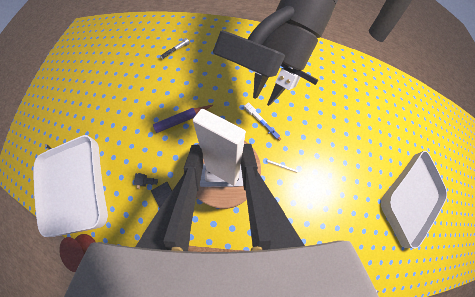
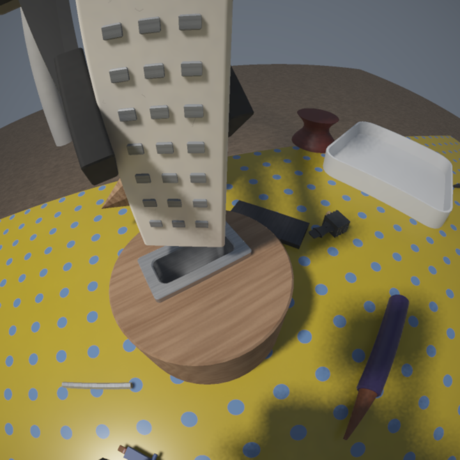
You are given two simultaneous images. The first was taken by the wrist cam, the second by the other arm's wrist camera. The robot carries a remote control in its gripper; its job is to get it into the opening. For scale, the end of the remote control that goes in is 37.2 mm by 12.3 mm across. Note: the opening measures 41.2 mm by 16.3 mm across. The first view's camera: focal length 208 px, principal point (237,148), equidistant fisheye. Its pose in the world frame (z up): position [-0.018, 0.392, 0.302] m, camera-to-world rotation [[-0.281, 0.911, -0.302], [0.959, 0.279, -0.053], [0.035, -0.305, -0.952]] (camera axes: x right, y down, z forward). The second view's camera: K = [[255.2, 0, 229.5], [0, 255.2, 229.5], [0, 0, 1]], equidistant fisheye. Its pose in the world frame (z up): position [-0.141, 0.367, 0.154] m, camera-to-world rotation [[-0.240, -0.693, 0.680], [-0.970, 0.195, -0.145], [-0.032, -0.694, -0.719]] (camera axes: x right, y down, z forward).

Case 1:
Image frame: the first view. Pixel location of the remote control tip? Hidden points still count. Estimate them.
(222,173)
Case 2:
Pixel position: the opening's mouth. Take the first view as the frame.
(221,174)
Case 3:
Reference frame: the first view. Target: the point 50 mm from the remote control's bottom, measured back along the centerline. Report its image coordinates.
(221,156)
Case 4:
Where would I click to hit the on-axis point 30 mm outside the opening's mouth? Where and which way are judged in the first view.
(220,169)
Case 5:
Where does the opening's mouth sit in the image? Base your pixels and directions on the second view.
(193,255)
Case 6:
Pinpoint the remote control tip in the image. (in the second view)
(184,236)
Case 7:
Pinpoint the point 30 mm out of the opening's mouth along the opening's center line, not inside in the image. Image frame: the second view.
(183,210)
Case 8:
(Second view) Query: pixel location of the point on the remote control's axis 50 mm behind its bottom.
(169,144)
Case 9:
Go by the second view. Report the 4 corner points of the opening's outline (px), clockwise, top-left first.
(150,261), (220,228), (236,248), (162,285)
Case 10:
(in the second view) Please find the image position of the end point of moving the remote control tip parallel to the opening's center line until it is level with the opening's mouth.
(189,254)
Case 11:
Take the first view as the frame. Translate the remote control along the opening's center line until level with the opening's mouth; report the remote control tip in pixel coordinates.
(222,175)
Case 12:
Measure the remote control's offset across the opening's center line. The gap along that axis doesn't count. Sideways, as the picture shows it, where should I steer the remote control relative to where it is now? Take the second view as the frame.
Further right
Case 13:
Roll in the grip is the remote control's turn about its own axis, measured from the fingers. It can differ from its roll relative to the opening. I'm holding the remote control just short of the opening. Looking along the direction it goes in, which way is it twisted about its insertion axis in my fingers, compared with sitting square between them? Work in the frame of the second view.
Clockwise
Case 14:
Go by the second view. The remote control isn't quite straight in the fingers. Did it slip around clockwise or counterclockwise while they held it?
It slipped around clockwise, 32 degrees.
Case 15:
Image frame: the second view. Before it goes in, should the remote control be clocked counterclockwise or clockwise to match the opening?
counterclockwise
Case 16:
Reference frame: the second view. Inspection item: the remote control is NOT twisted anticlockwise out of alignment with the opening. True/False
True
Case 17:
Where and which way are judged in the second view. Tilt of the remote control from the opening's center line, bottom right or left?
Left
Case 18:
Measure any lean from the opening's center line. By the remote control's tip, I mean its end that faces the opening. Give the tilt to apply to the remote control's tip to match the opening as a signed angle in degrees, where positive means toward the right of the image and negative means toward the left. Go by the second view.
+2°
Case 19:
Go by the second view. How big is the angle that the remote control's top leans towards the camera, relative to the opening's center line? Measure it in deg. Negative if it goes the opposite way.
7
